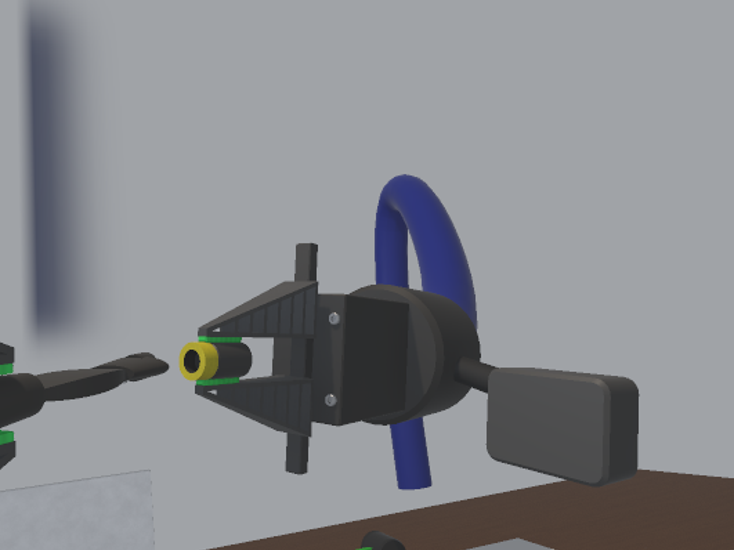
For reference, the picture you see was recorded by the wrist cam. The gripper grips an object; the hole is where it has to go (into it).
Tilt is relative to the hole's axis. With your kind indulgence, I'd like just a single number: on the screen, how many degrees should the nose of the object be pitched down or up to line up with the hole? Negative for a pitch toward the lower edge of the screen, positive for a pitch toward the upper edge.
-5°
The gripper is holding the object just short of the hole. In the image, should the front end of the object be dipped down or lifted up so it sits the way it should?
down
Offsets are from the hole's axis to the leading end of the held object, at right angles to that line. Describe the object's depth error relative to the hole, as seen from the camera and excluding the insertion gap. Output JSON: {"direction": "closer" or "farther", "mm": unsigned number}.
{"direction": "closer", "mm": 4.6}
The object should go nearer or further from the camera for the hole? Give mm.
Further, 4.6 mm.
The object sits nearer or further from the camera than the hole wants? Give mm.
Nearer, 4.6 mm.
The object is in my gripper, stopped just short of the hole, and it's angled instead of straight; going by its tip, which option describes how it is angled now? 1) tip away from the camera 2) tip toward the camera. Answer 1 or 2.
1
